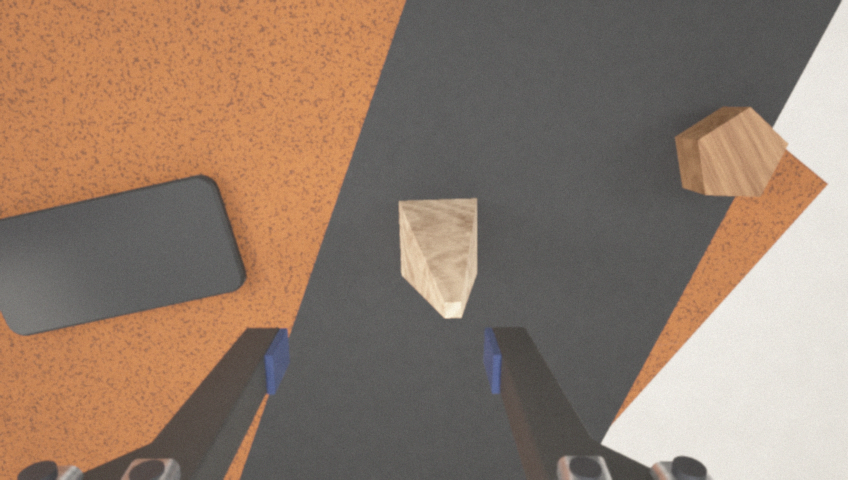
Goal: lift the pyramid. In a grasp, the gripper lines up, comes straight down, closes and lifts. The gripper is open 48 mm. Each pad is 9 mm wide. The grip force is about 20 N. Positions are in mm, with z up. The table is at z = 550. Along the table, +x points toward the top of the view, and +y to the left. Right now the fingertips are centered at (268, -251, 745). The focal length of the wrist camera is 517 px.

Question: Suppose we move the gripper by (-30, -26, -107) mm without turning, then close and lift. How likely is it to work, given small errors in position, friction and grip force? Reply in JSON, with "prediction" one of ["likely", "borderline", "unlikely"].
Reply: {"prediction": "likely"}

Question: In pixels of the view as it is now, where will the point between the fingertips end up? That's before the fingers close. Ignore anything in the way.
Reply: (454, 298)

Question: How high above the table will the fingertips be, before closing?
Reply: 88 mm

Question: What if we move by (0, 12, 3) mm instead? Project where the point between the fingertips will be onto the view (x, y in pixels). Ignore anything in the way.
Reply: (336, 350)

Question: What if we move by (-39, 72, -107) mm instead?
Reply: (244, 317)

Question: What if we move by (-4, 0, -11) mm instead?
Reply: (389, 337)
